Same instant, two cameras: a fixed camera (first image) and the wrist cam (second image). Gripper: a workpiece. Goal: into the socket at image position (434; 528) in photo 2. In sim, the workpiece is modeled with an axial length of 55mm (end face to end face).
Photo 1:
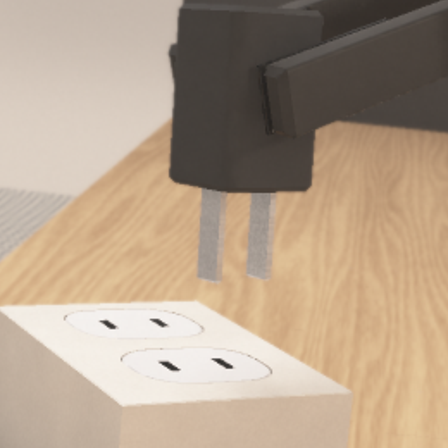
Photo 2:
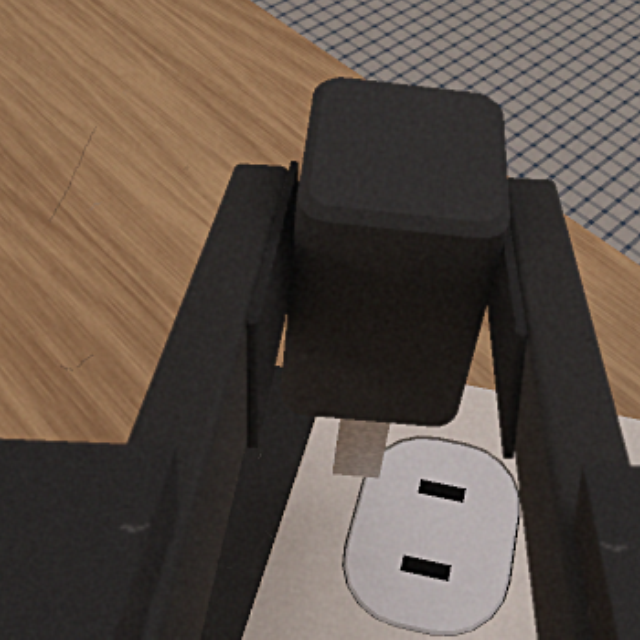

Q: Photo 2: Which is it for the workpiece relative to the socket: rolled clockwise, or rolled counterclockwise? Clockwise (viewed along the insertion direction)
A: counterclockwise
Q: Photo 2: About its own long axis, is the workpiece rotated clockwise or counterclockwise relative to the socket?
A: counterclockwise
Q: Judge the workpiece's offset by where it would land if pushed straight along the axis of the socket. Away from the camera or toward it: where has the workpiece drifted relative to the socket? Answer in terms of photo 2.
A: Away from it
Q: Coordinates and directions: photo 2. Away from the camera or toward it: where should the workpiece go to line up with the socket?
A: Toward it
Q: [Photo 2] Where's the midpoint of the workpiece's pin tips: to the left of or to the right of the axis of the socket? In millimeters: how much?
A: left, 12.0 mm
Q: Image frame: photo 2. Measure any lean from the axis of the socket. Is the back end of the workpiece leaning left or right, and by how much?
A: Right, 5°
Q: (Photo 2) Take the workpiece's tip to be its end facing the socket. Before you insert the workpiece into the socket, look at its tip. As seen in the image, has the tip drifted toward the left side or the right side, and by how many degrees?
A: The left side, 5 degrees
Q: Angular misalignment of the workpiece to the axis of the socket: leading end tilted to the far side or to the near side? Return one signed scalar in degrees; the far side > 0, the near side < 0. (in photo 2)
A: 1
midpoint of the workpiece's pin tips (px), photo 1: (233,279)
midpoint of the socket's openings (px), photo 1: (196,364)
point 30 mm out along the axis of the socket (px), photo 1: (210,225)
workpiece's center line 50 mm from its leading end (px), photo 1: (249,30)
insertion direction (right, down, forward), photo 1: [-0.09, 0.98, 0.19]
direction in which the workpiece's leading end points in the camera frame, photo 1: [-0.06, 0.99, 0.12]
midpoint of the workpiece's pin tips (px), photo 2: (359,431)
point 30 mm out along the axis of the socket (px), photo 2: (448,410)
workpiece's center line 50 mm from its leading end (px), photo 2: (402,176)
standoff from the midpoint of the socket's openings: 21.5 mm
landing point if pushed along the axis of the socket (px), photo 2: (356,513)
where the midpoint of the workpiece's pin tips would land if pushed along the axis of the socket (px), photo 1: (223,381)
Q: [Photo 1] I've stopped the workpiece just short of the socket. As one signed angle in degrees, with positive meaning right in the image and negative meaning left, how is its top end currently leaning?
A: -2°
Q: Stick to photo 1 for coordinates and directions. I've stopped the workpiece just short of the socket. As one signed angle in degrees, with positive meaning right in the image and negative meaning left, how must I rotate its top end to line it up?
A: 2°
